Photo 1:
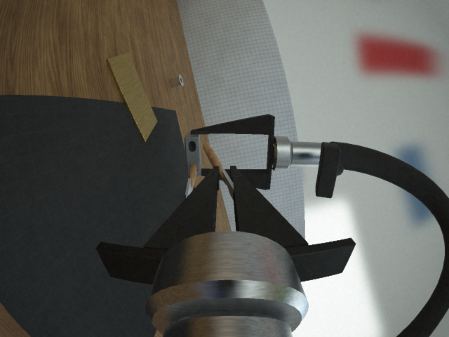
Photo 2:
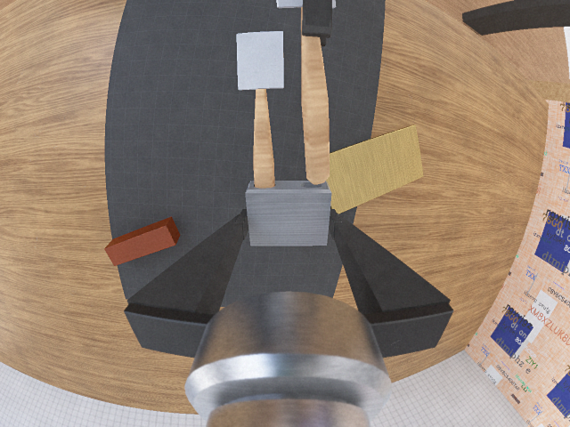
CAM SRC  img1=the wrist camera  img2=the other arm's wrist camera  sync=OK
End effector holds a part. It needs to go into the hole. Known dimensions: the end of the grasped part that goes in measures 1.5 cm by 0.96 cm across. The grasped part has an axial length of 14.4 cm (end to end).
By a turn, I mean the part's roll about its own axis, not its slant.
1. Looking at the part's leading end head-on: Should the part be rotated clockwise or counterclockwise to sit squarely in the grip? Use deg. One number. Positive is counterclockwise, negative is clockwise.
+16
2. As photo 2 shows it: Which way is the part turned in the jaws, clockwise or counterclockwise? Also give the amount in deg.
counterclockwise, 16°
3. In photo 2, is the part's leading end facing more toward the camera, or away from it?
away
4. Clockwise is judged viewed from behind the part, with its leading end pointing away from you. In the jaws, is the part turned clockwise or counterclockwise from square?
counterclockwise
